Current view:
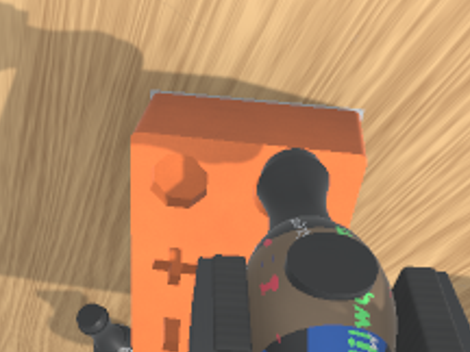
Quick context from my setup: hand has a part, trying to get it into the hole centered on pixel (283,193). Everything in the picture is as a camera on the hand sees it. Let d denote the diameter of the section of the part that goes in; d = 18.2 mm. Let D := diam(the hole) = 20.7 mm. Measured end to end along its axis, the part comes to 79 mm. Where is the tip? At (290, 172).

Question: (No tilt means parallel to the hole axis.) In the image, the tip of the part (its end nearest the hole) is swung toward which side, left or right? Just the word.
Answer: left

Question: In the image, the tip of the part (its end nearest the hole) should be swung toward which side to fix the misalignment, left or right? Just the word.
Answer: right

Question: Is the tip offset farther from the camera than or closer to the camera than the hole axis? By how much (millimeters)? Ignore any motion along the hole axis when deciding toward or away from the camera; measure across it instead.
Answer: closer, 14 mm

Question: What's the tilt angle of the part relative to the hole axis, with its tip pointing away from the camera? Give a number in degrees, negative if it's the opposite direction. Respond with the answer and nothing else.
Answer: -10

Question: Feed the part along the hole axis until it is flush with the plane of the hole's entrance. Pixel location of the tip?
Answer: (291, 152)

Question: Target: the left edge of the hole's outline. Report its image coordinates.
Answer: (252, 193)

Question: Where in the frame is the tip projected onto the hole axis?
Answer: (281, 214)

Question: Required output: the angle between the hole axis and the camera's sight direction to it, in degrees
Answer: 28 degrees
